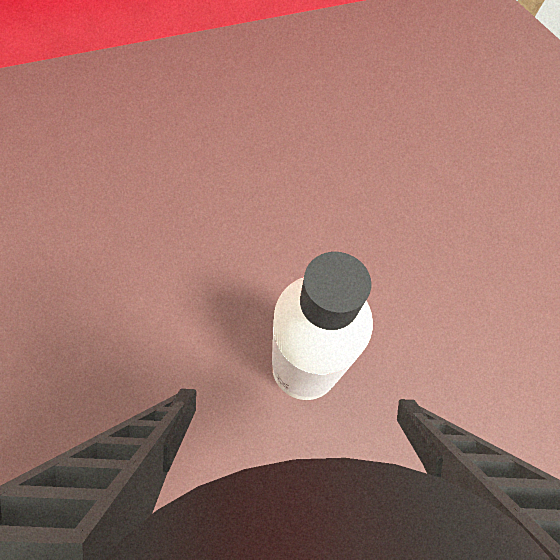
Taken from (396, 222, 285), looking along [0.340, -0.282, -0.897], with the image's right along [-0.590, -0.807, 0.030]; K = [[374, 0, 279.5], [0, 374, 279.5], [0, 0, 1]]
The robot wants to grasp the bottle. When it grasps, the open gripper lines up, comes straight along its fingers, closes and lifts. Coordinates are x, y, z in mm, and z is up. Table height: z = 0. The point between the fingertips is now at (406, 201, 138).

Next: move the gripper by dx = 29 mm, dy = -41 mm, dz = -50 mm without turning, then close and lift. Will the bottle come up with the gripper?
Yes

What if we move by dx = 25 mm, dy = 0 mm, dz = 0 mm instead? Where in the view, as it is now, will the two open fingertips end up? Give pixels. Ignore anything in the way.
(164, 348) and (354, 357)

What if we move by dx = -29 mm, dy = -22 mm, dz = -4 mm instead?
(290, 431) and (491, 440)

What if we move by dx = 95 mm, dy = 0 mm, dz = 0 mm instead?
(90, 227) and (254, 236)

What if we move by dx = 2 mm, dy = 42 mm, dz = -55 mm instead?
(138, 468) and (297, 475)

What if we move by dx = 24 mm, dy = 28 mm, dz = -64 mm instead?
(147, 413) and (291, 419)

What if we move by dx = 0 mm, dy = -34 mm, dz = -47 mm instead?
(269, 373) and (416, 380)

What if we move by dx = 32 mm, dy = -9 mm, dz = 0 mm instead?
(176, 321) and (359, 330)

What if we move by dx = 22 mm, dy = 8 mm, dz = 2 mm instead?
(147, 365) and (344, 374)
